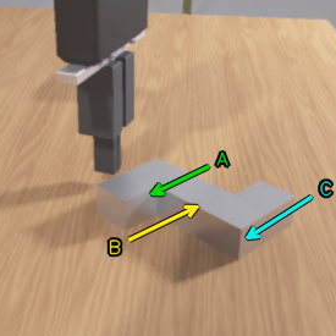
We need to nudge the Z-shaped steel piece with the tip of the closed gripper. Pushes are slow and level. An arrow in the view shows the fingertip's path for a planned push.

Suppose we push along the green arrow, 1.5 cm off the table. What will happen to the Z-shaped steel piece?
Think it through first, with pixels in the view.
The push goes from (207, 166) to (152, 193).
In the view, it goes mostly left.
The center of mass is at (194, 205). Projected to the push's height, it's at (194, 198).
The push's line passes above the center of mass.
Pushing left, above the center of mass, turns it counterclockwise.
Answer: It slides, and turns counterclockwise by about 35° (seen from above).
